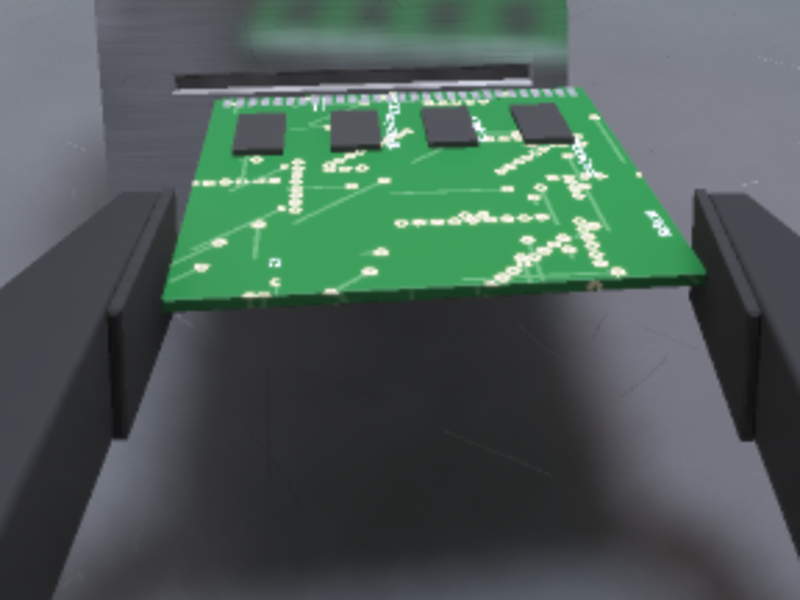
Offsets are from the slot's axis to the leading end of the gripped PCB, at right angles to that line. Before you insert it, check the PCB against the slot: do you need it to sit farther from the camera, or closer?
Farther
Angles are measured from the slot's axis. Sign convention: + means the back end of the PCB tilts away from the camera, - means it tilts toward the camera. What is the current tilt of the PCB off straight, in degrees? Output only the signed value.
-5
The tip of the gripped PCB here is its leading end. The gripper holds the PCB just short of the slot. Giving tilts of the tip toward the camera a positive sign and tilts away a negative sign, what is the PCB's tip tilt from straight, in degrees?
-5°
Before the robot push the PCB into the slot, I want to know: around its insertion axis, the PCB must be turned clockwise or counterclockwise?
Counterclockwise
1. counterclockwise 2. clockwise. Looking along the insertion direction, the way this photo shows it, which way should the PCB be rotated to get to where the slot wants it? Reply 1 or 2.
1
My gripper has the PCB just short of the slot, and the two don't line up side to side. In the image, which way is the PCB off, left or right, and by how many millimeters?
Right, 8.7 mm
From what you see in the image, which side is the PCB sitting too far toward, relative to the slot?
The right
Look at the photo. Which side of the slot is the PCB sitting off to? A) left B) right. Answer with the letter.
B
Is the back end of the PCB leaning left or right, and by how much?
Right, 5°
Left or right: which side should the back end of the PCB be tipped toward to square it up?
Left
